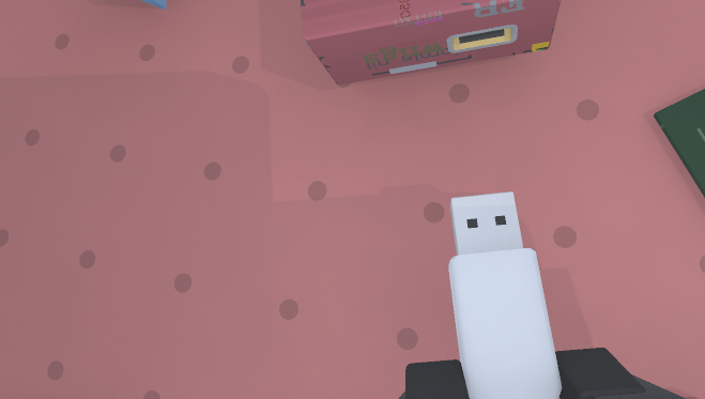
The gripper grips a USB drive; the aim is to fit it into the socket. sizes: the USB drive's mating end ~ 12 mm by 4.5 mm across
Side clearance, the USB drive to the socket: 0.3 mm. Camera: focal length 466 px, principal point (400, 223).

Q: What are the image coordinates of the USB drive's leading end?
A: (480, 198)
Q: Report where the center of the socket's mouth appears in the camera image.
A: (482, 39)
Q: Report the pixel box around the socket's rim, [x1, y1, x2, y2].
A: [451, 27, 512, 50]
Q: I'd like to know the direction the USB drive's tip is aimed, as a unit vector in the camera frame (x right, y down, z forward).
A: [-0.09, -0.94, 0.33]
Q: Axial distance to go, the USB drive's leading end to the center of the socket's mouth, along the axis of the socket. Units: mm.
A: 35.1 mm
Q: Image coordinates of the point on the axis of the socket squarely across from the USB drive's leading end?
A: (502, 199)
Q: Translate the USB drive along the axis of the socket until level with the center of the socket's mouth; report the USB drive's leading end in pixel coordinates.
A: (461, 34)
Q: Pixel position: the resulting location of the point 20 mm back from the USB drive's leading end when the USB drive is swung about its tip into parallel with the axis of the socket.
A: (492, 301)
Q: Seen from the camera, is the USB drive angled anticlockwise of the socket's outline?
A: No
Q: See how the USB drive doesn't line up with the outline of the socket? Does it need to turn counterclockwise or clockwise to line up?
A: counterclockwise
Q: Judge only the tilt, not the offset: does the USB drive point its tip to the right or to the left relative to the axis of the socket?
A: Left
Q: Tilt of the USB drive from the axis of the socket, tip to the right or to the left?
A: Left
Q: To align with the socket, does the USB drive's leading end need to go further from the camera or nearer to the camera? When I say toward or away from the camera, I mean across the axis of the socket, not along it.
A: Further
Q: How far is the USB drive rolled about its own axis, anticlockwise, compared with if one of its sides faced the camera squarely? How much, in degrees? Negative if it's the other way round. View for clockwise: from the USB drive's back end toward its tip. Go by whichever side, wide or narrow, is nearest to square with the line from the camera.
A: -8.8
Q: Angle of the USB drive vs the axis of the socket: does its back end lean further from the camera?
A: No
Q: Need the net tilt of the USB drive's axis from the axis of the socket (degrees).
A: 10.0°
